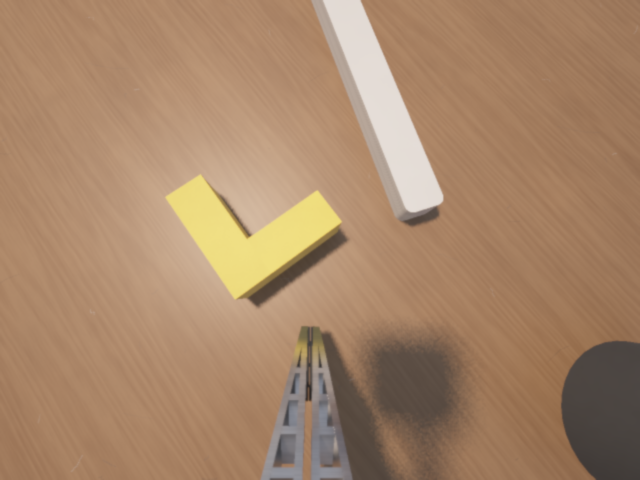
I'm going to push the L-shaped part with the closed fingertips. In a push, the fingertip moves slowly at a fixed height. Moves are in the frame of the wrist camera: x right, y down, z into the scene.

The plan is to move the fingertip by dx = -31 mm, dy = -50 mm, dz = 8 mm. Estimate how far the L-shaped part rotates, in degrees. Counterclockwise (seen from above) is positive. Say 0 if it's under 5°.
0

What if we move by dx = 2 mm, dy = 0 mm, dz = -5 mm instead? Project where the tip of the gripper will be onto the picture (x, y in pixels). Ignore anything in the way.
(313, 338)

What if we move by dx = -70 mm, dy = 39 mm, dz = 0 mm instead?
(178, 409)

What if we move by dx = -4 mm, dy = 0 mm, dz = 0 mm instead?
(302, 335)
